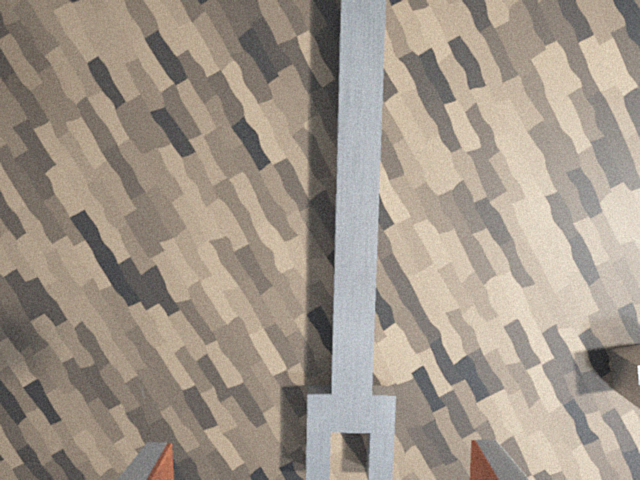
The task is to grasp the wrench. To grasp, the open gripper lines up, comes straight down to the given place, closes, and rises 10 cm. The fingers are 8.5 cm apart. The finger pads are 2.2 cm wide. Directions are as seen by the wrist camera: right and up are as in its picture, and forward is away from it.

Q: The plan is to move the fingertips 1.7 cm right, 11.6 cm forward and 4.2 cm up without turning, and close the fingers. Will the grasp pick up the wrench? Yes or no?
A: Yes

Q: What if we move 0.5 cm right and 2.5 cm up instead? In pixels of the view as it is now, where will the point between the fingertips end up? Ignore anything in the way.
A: [337, 389]
